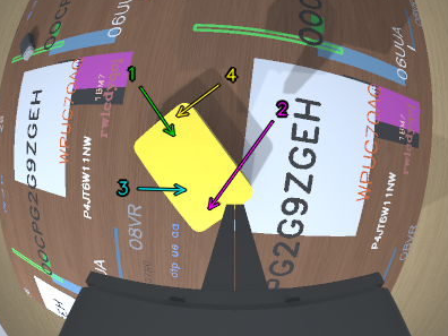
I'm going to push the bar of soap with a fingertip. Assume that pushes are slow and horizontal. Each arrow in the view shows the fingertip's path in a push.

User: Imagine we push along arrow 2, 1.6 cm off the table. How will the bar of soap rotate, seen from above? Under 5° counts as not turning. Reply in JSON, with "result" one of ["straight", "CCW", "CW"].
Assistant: {"result": "CW"}

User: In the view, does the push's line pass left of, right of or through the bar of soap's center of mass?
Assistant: Right of it

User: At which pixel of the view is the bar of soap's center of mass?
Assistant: (193, 167)

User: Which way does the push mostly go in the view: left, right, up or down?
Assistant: down

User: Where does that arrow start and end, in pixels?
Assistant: From (272, 121) to (209, 208)
